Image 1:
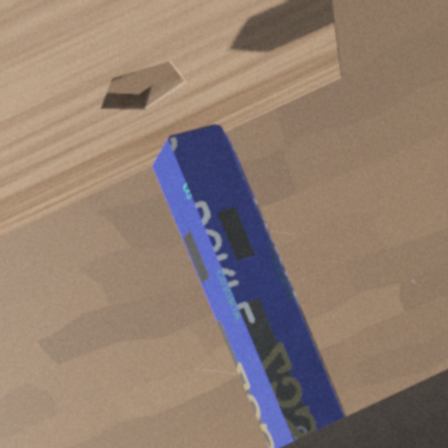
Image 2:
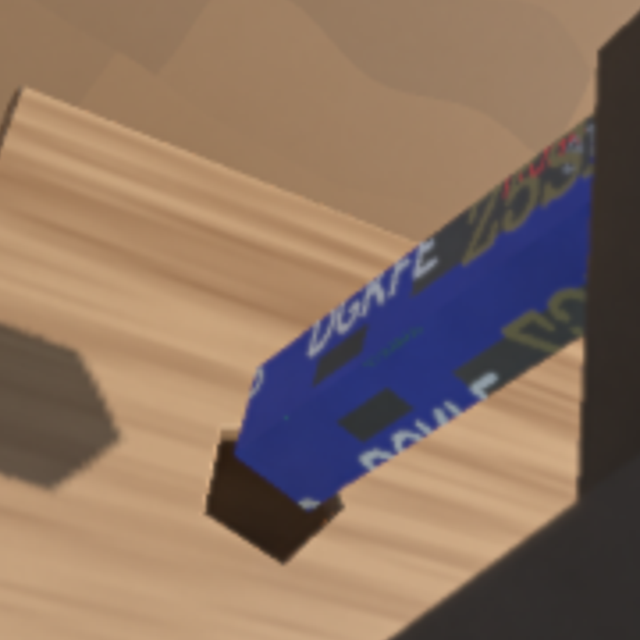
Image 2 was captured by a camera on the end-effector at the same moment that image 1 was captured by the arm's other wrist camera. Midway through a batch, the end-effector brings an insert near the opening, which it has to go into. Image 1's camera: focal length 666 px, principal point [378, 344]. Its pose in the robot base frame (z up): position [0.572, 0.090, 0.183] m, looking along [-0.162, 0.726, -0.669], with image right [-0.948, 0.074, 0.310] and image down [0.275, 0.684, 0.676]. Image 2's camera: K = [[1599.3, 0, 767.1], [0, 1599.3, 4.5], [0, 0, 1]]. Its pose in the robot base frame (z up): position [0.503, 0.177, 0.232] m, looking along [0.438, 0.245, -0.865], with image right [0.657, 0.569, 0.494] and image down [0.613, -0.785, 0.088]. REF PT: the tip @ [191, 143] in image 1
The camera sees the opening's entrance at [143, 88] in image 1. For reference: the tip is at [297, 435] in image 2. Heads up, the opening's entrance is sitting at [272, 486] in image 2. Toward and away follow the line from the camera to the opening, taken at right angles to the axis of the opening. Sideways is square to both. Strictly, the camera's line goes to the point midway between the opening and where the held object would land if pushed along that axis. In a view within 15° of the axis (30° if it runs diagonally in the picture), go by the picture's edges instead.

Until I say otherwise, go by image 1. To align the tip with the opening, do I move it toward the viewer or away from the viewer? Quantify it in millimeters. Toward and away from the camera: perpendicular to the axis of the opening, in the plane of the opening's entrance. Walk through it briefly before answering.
Image 1: tip at [191, 143], opening at [143, 88]
Image 2: tip at [297, 435], opening at [272, 486]
Let g be the gap along the axis, d the offset away from image 1's camera, and s the offset to the right in image 1
s ≈ 3.7 mm
In image 1 it looks 11.8 mm out along the axis: 0.91 g + 0.41 d - 0.01 s = 11.8
In image 2 it looks -2.4 mm across the axis (down is positive): -0.47 d - 0.88 s = -2.4
Solving: g = 13.8 mm, d = -1.8 mm
Final answer: away, 1.8 mm
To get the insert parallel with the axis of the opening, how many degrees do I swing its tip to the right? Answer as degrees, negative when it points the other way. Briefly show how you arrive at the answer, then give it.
Tip at [191, 143]
50 mm back along its center line: [291, 383]
If it were straight, that would be at [302, 378]
The difference has a component of 11.8 px to the left
At about 5.26 px/mm, that's 11.8 / 5.26 = 2.2 mm
Its back end leans asin(2.2 / 50) = 3° that way, so its tip points to the right
Final answer: -3
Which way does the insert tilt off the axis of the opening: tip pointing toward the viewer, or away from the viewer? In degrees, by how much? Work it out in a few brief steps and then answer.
If it were straight, the insert would be seen about 71° from end-on
It's seen about 67° from end-on
Its back end leans 71 - 67 = 4° toward the viewer, so its tip points away from the viewer
Final answer: away, 4 degrees
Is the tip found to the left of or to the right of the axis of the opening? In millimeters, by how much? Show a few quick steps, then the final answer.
Tip at [191, 143], opening at [143, 88]
Gap along the axis ≈ 13.8 mm
Pushed straight in, it lands at [160, 77]
Its miss has a component of 19.6 px to the right
Scale that way ≈ 5.27 px/mm
Offset = 19.6 / 5.27 = 3.7 mm
Final answer: right, 3.7 mm
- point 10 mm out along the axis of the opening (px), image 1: [166, 135]
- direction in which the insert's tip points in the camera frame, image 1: [-0.39, -0.92, 0.03]
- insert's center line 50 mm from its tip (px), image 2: [573, 244]
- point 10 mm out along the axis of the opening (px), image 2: [315, 449]
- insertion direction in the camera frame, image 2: [-0.64, 0.56, 0.53]
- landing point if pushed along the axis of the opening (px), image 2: [238, 487]
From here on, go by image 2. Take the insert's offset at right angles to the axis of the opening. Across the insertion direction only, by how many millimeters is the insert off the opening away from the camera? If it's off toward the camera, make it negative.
-3.3 mm
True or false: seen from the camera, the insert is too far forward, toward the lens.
True
